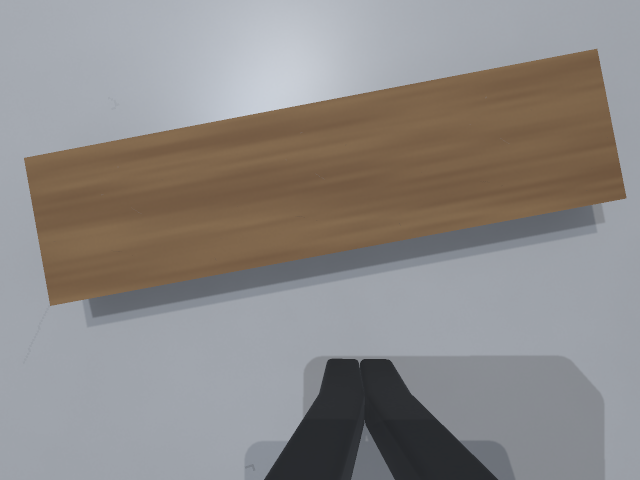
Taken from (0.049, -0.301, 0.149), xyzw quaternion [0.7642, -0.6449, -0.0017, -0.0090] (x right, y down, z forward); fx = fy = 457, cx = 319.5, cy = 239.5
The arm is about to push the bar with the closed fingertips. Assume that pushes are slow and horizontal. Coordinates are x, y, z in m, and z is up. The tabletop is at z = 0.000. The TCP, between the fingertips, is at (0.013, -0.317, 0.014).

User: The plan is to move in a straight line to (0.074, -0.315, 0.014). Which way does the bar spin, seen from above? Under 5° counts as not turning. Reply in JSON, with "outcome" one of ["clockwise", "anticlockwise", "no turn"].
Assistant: {"outcome": "anticlockwise"}

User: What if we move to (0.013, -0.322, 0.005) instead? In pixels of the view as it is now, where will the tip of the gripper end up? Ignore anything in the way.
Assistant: (371, 370)

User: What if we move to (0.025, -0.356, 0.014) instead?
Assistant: (496, 358)

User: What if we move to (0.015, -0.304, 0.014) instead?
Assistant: (316, 359)

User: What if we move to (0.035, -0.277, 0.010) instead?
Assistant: (241, 278)
